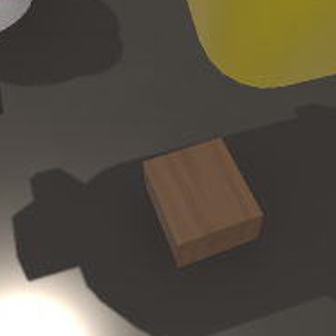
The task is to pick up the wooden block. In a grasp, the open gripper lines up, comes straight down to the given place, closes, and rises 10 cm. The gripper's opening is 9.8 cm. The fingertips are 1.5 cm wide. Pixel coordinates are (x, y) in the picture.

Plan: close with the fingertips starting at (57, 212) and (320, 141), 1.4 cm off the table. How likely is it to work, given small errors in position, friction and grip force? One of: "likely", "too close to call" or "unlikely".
likely
